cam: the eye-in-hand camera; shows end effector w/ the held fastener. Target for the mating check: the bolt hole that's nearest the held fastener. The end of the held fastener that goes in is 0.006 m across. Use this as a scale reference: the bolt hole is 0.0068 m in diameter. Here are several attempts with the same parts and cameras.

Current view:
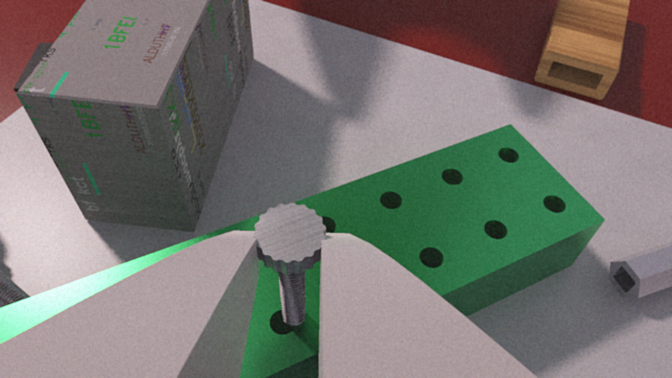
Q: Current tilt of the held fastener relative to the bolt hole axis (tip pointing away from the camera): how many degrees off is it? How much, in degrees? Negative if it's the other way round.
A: 0

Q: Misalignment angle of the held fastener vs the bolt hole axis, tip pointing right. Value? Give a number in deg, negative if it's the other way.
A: 0
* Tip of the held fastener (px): [293, 315]
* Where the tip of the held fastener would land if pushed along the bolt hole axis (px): [293, 316]
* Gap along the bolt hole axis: 0.4 mm

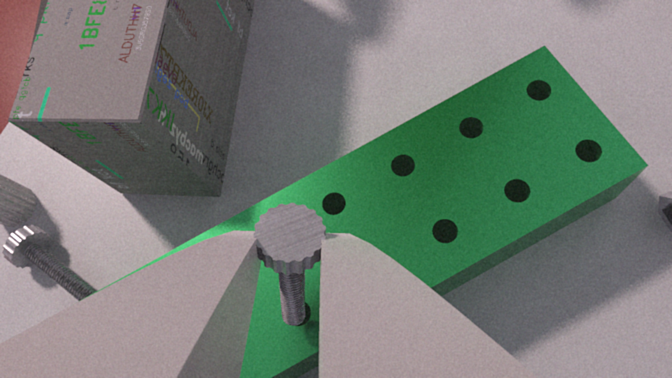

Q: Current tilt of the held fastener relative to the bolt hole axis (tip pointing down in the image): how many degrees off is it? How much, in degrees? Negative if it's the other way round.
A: +19

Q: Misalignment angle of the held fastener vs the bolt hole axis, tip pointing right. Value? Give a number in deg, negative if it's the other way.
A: -11
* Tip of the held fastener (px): [293, 315]
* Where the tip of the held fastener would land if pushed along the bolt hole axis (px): [298, 318]

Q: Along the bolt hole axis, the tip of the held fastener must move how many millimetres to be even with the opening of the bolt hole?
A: Hard to tell when looking along the axis: about 0 to 9 mm. A look from the side would settle it.

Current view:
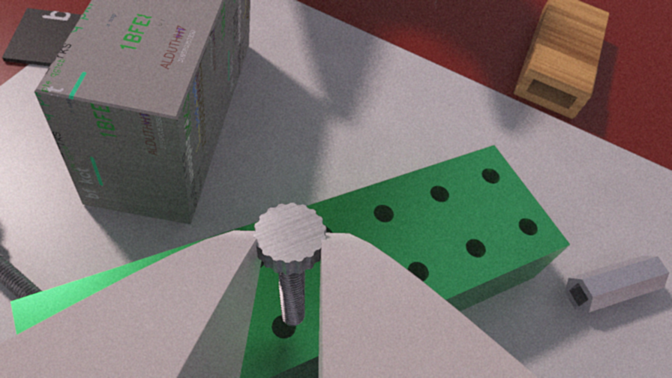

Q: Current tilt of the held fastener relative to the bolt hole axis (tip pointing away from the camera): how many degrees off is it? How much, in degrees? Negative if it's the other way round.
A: -4

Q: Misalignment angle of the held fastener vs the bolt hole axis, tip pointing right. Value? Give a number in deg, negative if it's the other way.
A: +7
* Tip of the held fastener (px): [293, 315]
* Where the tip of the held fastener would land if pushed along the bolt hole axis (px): [288, 333]
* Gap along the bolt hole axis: 13.6 mm

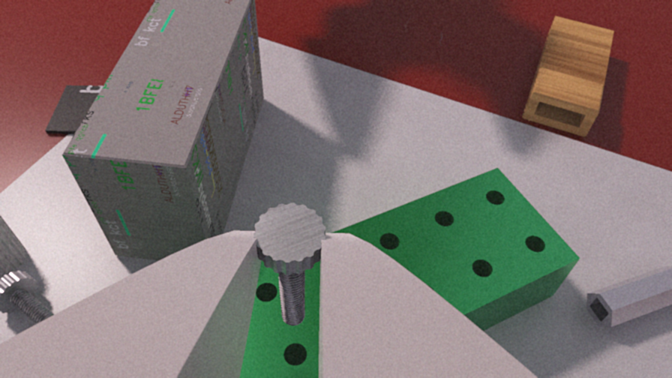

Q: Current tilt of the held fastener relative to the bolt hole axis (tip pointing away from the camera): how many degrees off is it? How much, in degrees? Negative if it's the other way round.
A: 0

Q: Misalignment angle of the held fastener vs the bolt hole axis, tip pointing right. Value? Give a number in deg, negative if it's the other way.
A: 0
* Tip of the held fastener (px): [293, 315]
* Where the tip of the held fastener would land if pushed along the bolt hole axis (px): [295, 354]
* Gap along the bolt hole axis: 25.0 mm

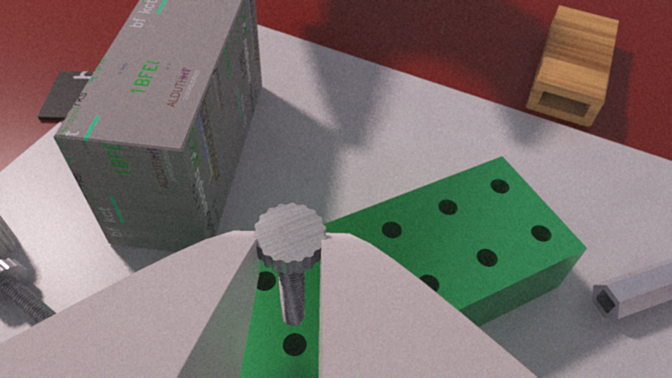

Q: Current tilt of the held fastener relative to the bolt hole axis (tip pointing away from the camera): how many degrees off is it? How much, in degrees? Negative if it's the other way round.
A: 0

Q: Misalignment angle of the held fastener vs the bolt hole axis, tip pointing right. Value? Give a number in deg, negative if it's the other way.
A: 0
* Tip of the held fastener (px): [293, 315]
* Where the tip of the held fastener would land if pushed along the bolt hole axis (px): [294, 344]
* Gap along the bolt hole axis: 18.2 mm
